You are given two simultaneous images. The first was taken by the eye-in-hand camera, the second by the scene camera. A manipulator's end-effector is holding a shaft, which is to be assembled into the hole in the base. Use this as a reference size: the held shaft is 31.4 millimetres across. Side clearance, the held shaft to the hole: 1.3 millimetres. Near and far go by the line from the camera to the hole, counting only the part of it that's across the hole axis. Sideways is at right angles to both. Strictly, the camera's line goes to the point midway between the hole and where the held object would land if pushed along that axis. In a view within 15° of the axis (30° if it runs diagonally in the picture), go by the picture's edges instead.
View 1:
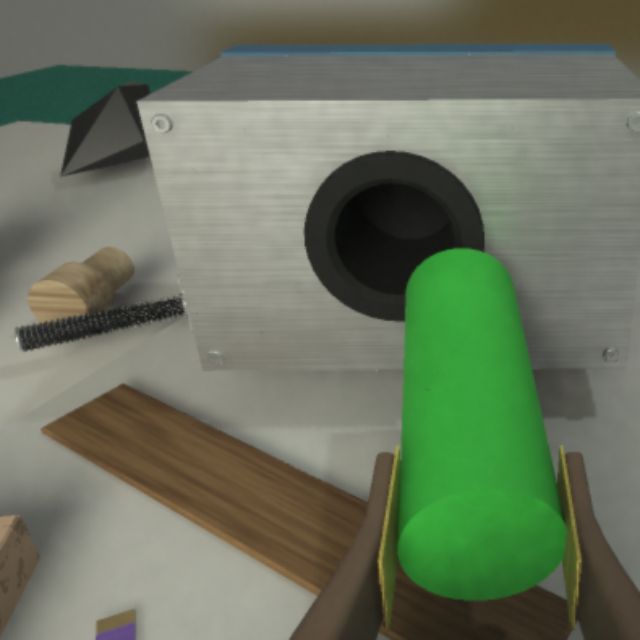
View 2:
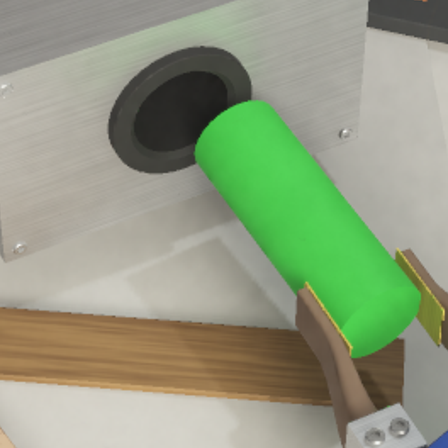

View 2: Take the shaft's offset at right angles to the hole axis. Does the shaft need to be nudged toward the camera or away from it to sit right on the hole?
Toward it
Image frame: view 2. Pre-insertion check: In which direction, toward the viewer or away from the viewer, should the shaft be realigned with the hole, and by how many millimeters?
Toward the viewer, 22 mm
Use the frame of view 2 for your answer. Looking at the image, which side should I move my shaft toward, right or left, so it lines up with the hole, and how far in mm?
Left, 10 mm
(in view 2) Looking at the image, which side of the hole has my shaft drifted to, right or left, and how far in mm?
Right, 10 mm
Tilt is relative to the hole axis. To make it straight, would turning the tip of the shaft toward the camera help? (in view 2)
No
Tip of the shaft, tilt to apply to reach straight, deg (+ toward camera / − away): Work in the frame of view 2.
-5°
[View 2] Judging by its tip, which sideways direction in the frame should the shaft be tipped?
Right
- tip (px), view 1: (460, 296)
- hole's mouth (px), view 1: (394, 244)
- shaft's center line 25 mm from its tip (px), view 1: (465, 347)
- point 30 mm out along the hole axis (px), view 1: (381, 294)
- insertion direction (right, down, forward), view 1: [0.00, -0.50, 0.87]
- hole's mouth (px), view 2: (183, 115)
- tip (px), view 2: (235, 136)
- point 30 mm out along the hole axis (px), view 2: (224, 175)
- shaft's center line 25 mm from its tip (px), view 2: (274, 186)
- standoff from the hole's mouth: 2 mm
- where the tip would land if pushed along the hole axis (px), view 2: (233, 133)
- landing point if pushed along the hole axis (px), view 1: (460, 294)
